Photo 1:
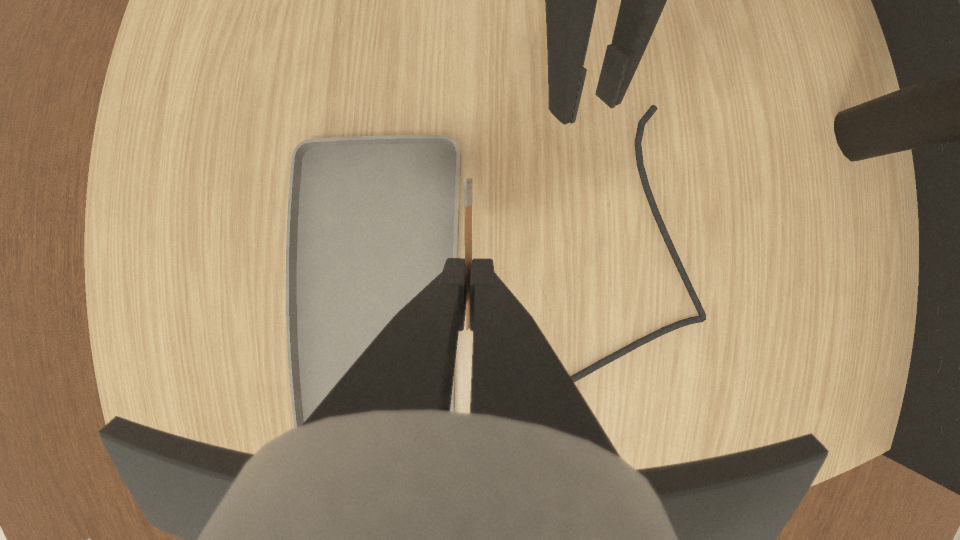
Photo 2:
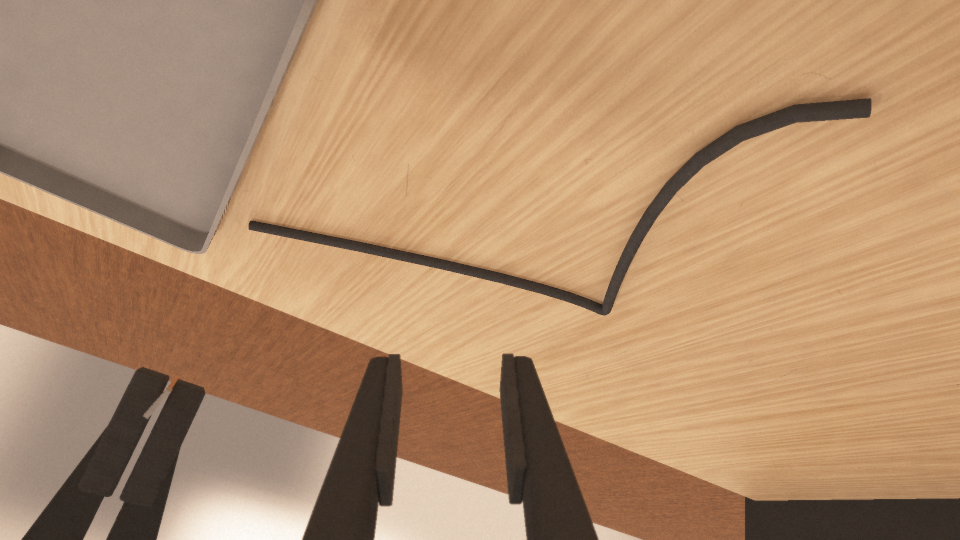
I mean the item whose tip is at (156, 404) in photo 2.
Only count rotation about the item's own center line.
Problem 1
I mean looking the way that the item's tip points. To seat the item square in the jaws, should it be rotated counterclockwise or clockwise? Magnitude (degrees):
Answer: 15.8 degrees clockwise

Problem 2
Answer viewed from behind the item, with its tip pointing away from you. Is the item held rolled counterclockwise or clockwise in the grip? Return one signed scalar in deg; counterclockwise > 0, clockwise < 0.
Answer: 15.8

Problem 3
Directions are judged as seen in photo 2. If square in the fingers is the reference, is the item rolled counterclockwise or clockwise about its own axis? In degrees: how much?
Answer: 15.8 degrees clockwise

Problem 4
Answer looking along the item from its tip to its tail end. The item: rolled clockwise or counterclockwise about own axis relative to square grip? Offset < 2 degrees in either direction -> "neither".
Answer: Clockwise
